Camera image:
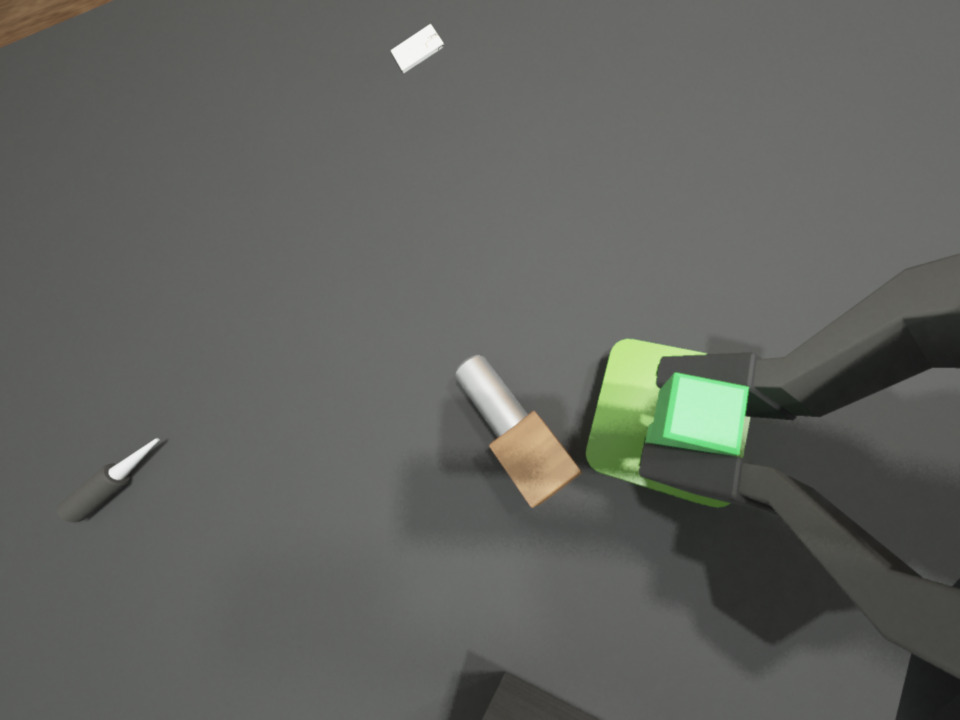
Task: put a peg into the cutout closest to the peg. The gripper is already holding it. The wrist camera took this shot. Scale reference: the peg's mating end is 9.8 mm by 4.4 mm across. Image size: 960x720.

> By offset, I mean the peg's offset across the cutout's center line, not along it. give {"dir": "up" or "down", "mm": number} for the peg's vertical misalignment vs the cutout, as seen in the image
{"dir": "up", "mm": 3.8}
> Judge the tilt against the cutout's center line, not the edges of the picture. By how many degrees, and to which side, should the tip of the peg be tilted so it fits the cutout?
3° to the right
